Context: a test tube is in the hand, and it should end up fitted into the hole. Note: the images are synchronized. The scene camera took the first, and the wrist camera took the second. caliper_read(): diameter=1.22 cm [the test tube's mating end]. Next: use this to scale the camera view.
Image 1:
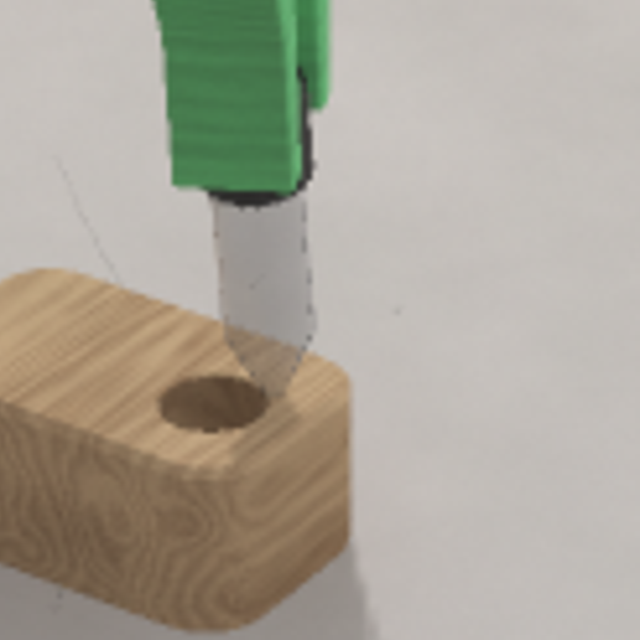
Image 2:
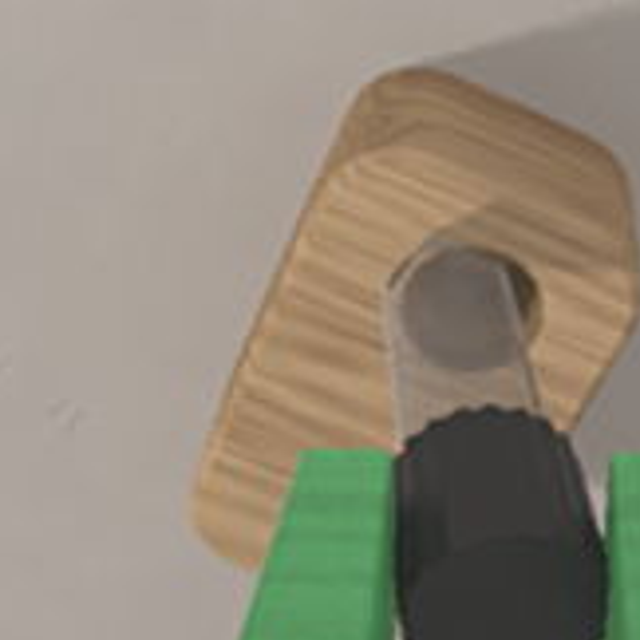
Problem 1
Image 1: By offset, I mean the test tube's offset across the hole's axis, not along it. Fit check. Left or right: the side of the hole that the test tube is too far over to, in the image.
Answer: Right
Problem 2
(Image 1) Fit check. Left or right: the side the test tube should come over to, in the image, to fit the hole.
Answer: Left
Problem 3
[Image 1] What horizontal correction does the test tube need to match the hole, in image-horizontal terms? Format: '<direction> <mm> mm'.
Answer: left 8.3 mm
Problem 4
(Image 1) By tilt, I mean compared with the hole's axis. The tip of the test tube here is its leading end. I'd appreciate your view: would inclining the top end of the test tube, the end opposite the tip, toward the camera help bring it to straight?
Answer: No
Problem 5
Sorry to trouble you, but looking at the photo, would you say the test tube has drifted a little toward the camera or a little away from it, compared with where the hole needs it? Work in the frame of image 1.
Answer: away
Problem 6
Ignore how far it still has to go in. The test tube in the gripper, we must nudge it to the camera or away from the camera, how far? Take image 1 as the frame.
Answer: To the camera, 2.0 mm.
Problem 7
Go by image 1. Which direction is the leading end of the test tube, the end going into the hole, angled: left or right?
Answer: right
